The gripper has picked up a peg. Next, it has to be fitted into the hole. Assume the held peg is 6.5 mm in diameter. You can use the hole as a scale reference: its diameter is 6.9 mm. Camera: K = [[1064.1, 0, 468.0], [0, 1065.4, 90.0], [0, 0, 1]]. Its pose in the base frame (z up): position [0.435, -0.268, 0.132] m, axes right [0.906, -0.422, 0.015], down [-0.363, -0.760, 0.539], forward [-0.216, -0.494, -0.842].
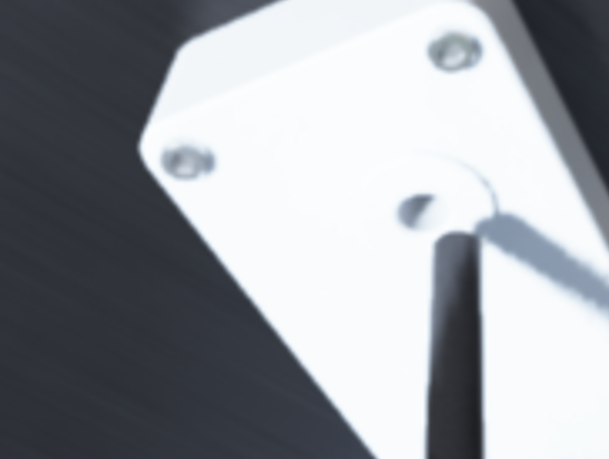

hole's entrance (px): [424, 216]
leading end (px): [457, 248]
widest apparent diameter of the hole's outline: 53 px
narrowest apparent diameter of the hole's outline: 41 px
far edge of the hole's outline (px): [424, 236]
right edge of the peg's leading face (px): [483, 248]
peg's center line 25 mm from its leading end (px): [455, 416]
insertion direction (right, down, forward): [-0.02, -0.54, 0.84]
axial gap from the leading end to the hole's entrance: 7 mm
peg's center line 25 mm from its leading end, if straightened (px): [458, 405]
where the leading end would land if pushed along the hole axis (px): [456, 210]
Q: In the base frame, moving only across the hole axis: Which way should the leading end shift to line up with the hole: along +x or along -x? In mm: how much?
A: -x, 4 mm
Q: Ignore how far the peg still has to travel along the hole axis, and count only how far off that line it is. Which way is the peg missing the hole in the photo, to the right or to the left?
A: It's missing it to the right.
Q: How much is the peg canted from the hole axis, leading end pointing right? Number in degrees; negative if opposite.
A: 0.8
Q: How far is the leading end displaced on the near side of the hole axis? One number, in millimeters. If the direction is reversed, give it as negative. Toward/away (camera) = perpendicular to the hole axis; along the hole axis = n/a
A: 1
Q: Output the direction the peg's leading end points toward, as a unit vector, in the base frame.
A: [0.04, 0.06, -1.00]
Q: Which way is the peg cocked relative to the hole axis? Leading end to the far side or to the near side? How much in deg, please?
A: near side, 4.2 degrees
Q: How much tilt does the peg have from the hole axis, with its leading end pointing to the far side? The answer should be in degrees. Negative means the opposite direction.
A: -4.2
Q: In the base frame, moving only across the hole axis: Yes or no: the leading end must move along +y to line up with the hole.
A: yes
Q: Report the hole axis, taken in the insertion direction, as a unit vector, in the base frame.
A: [0.00, 0.00, -1.00]
